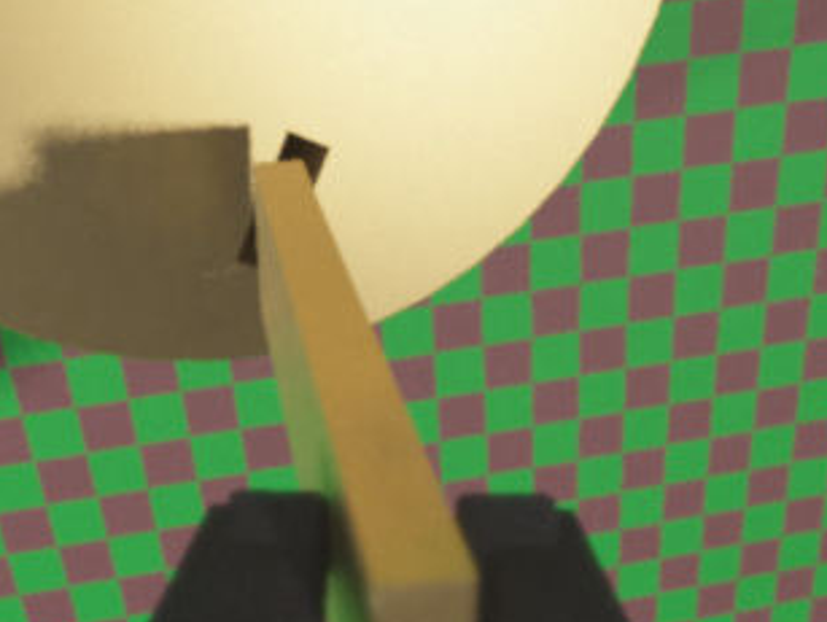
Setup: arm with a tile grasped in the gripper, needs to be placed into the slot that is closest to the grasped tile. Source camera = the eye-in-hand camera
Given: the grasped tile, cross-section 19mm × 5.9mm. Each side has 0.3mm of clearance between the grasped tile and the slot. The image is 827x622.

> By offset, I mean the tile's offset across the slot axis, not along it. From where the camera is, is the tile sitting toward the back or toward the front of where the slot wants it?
front

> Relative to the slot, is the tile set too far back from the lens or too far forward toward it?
Too far forward toward the lens, 2.0 mm.

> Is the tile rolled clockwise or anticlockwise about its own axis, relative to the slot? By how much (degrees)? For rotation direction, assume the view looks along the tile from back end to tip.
24 degrees anticlockwise

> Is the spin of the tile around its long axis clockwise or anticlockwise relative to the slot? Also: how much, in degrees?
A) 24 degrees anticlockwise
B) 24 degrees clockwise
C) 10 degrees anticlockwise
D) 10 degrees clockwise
A

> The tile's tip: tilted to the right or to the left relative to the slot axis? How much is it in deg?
1 degree right

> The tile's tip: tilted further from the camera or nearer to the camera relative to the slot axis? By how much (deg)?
1 degree nearer
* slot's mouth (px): (283, 204)
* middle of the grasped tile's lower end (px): (280, 237)
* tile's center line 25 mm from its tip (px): (303, 313)
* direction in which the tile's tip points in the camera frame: [-0.18, -0.51, 0.84]
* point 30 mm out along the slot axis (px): (311, 276)
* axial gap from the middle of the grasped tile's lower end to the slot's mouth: 18.6 mm
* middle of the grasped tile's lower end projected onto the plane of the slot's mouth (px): (266, 196)
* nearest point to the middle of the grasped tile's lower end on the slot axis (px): (299, 246)
